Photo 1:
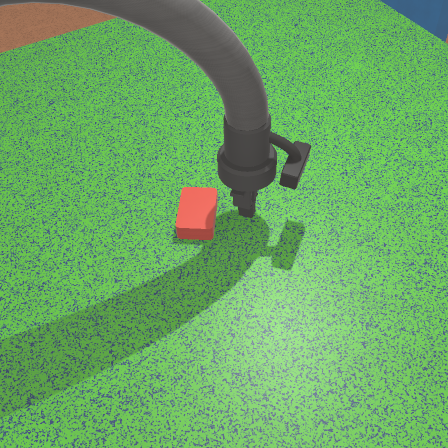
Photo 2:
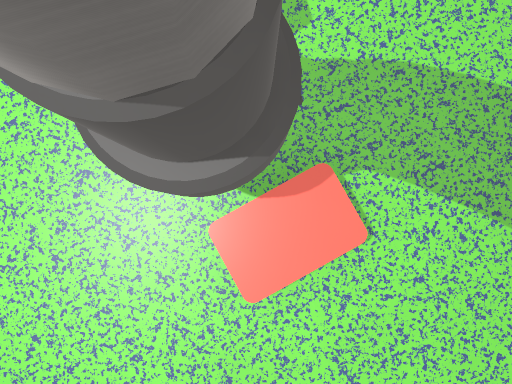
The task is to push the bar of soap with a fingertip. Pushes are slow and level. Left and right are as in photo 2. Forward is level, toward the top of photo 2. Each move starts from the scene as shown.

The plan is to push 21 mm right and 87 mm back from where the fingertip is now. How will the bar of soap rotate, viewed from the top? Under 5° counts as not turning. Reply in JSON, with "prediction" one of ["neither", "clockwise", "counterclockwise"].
{"prediction": "counterclockwise"}

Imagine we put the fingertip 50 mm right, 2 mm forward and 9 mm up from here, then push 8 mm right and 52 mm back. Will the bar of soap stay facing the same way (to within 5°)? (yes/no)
no

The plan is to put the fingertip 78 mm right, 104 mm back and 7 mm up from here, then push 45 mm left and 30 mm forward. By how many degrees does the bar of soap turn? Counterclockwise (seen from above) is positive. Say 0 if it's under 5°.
-27

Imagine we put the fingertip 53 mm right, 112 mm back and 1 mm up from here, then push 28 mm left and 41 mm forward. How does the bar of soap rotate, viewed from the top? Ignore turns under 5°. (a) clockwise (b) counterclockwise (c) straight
a

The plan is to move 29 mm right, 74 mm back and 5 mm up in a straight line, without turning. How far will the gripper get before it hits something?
About 34 mm
